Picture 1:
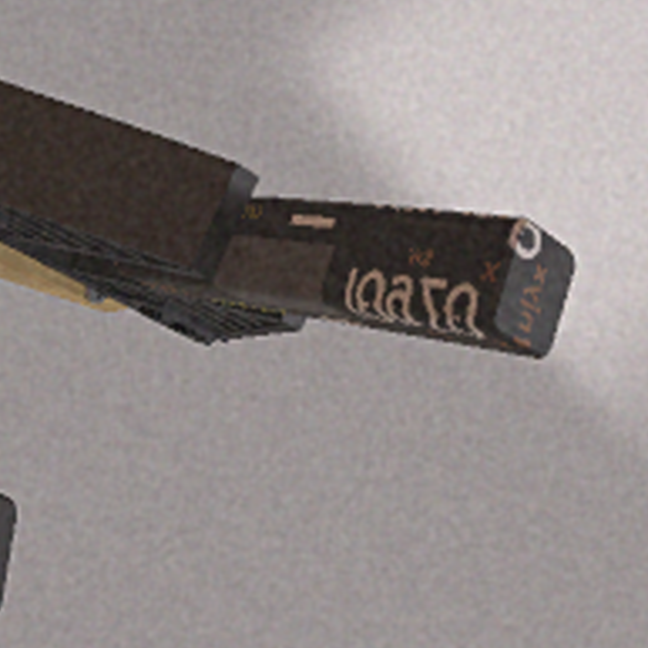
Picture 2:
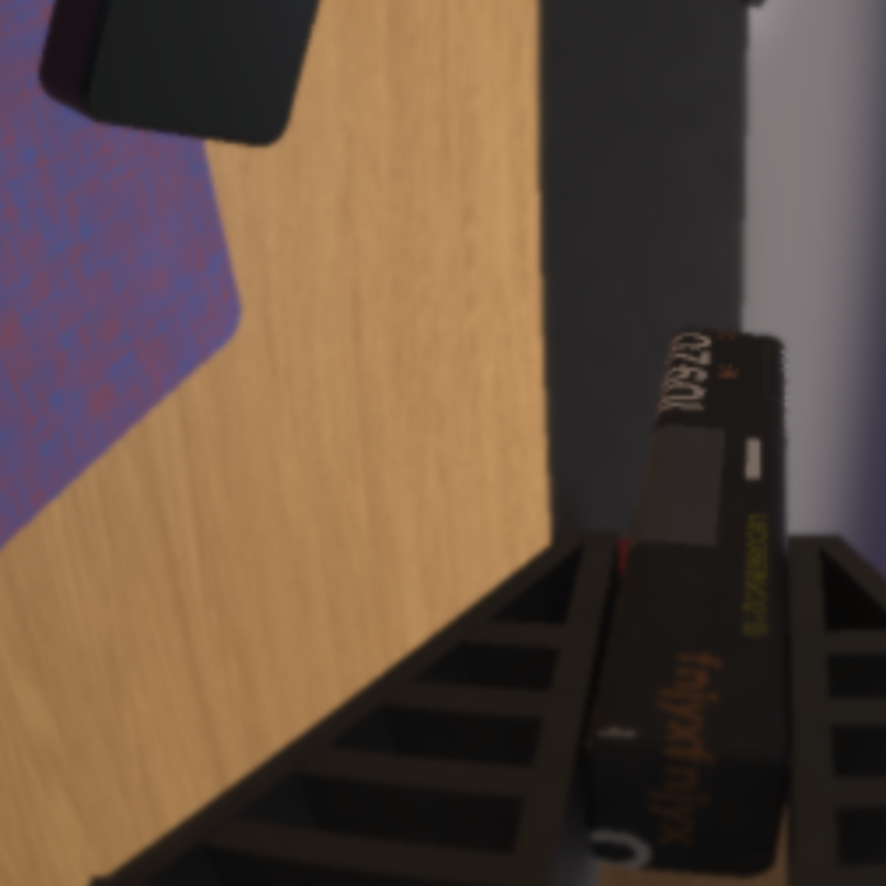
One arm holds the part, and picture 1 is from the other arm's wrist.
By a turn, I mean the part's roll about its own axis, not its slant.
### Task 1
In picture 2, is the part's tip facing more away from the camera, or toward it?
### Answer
away
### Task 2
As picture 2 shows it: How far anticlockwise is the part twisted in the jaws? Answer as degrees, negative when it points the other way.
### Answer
-5
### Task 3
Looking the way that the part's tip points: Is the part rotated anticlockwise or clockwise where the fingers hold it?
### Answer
clockwise
